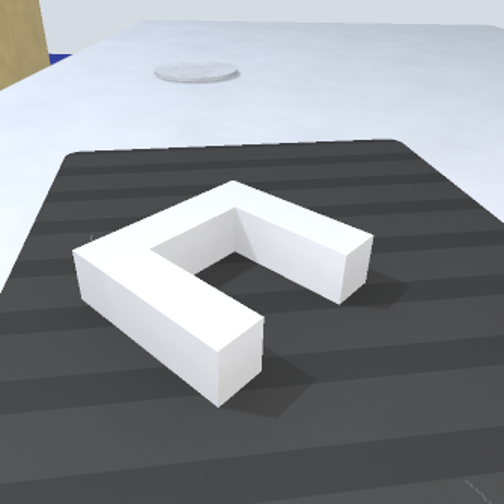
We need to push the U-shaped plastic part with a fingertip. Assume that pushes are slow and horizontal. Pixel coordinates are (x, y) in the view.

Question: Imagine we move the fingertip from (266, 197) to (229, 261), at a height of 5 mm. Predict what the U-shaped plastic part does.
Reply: It slides along with almost no turn.
